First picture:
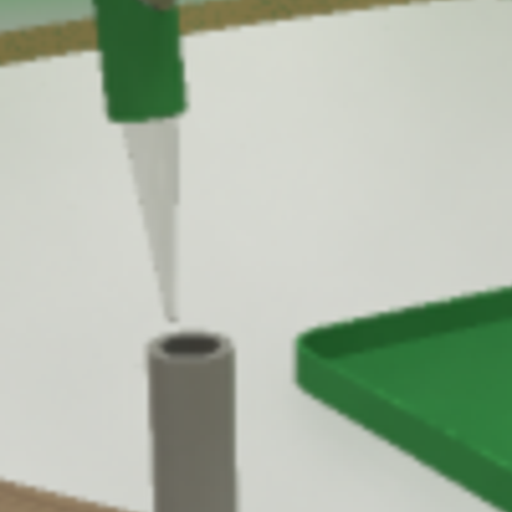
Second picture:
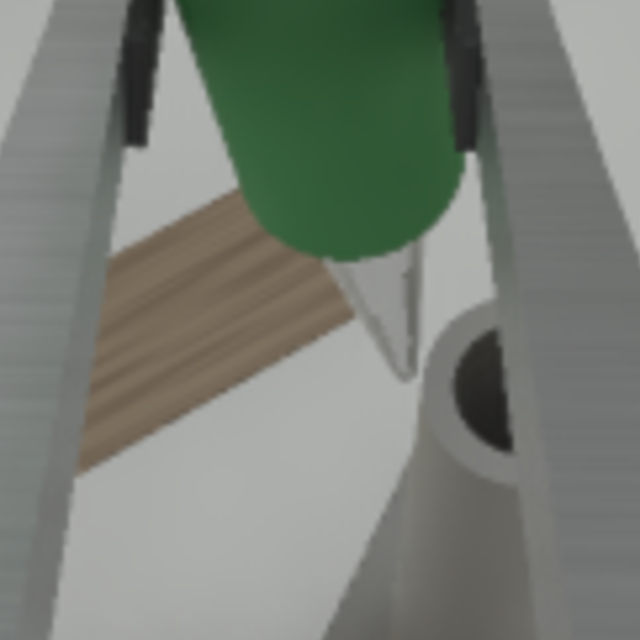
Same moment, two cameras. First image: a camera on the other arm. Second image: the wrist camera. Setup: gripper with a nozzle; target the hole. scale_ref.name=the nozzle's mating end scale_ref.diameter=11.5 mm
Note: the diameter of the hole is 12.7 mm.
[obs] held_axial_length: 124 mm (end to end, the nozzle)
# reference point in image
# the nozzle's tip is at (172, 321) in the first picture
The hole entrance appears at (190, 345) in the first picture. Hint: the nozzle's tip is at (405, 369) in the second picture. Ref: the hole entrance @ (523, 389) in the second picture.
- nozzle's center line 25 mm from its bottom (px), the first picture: (158, 206)
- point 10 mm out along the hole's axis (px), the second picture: (533, 345)
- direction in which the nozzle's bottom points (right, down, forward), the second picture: [0.13, 0.52, 0.84]
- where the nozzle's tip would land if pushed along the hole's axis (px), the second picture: (404, 377)
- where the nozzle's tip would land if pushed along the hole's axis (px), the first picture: (172, 329)

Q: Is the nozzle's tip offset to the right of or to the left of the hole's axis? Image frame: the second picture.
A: left

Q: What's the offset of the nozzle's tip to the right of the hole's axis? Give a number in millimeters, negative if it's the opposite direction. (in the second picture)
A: -11

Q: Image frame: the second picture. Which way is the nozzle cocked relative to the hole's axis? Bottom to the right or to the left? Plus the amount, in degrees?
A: 7° right

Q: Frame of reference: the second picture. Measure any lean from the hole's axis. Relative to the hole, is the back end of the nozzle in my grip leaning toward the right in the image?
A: No

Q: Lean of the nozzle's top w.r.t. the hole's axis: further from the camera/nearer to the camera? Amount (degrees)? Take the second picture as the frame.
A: 3° nearer

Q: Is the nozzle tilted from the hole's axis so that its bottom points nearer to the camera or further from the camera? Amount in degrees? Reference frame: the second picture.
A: 3° further

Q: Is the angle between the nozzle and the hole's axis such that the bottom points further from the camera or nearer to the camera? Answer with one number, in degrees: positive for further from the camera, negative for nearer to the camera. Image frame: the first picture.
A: -6

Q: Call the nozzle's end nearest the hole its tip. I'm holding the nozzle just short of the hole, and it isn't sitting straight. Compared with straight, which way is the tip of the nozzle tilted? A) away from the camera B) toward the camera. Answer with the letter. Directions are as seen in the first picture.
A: B

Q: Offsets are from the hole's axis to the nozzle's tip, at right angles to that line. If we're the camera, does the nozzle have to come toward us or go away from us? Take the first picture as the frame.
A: toward us
